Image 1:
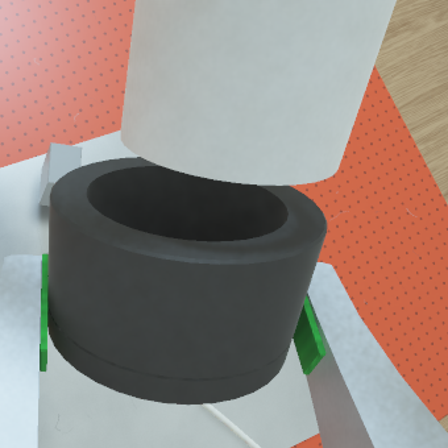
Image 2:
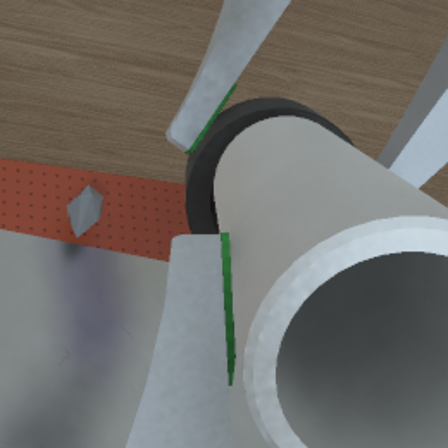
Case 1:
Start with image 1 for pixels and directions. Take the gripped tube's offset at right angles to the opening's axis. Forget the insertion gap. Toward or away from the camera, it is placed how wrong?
Too much toward the camera
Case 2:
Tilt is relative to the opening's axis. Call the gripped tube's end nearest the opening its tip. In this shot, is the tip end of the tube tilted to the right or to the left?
It's tilted to the left.
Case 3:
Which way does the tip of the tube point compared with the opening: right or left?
Left
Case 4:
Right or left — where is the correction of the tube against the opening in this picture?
Left
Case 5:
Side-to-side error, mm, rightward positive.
4 mm
